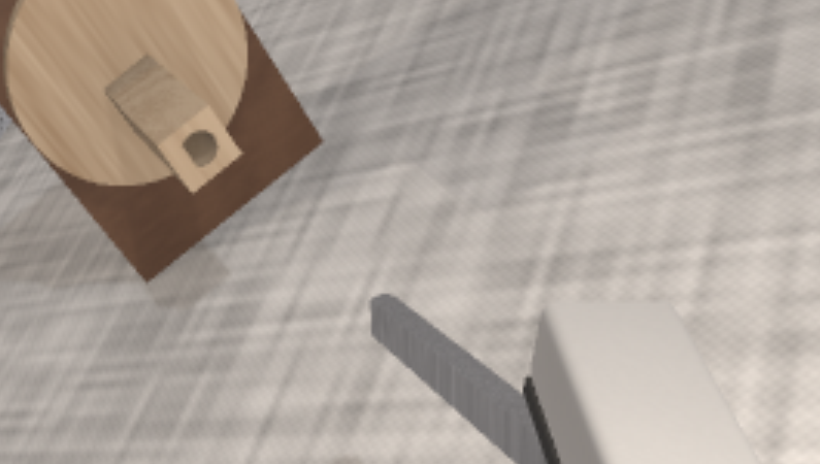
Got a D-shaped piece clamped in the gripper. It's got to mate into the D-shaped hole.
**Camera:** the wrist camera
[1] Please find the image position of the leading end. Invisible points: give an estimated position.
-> (383, 315)

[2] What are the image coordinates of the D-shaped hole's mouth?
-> (200, 150)

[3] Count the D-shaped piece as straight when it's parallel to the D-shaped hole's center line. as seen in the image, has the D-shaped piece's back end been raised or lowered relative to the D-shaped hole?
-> it's been raised.

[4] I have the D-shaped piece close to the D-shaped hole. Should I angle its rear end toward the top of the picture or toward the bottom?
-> Bottom

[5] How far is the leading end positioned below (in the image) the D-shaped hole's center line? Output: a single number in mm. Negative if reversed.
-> -0.2

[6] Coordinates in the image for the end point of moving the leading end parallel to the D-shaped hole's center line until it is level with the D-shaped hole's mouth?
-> (205, 148)

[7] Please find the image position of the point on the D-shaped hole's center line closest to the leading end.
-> (376, 318)

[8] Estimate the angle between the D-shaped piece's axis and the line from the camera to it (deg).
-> 28 degrees

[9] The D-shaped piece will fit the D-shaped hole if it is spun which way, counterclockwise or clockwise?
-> counterclockwise

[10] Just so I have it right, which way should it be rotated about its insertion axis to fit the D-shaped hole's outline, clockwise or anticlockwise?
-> Anticlockwise

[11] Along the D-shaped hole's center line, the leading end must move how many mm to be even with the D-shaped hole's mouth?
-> 86.1 mm
